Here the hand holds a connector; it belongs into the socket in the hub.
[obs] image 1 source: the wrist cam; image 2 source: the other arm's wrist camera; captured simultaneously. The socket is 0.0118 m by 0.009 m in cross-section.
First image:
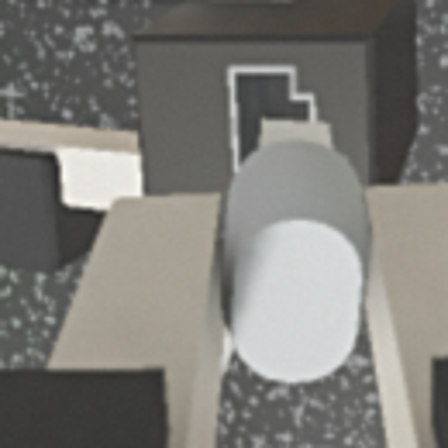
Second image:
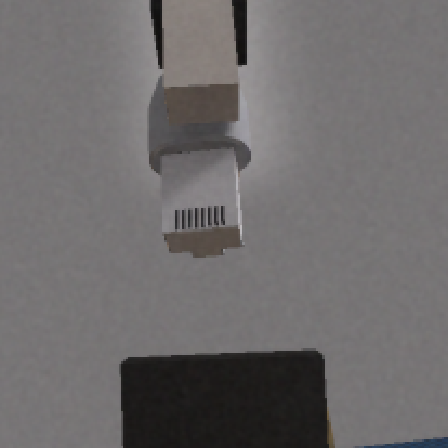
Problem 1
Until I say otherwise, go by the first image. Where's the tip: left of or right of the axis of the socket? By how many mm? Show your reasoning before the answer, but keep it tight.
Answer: Tip at [291, 176], socket at [264, 120]
Gap along the axis ≈ 21.2 mm
Pushed straight in, it lands at [327, 121]
Its miss has a component of 63.7 px right
Scale that way ≈ 8.36 px/mm
Offset = 63.7 / 8.36 = 7.6 mm
=> 7.6 mm right
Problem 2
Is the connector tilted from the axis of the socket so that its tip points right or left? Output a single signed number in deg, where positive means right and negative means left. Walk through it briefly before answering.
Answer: Tip at [291, 176]
30 mm back along its center line: [295, 292]
If it were straight, that would be at [213, 291]
The difference has a component of 80.3 px right
At about 12.49 px/mm, that's 80.3 / 12.49 = 6.4 mm
Its tail end leans asin(6.4 / 30) = 12° that way, so its tip points left
=> -12
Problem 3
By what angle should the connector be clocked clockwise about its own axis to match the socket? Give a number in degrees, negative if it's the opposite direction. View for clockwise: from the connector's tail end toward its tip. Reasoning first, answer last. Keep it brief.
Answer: Across its tip, its midline runs from [247, 173] to [334, 178]
Matched to the socket, that would run from [247, 178] to [334, 174]
So it's rolled about 6° clockwise
=> -6
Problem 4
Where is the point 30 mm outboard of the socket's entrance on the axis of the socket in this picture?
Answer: [194, 201]
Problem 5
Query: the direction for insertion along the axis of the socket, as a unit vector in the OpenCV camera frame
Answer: [0.27, -0.20, 0.94]
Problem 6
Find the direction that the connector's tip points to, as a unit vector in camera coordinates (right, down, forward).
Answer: [0.06, -0.20, 0.98]
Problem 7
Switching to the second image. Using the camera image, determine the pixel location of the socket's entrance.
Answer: [208, 370]
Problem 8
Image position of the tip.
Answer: [203, 240]
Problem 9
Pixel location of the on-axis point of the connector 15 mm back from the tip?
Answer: [200, 161]
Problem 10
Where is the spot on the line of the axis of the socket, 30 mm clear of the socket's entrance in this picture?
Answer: [198, 169]
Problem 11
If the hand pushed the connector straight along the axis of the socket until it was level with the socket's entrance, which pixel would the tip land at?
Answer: [209, 377]
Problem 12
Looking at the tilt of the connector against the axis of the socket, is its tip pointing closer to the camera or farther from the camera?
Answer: closer
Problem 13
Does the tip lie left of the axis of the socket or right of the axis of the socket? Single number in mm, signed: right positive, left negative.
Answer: 0.1
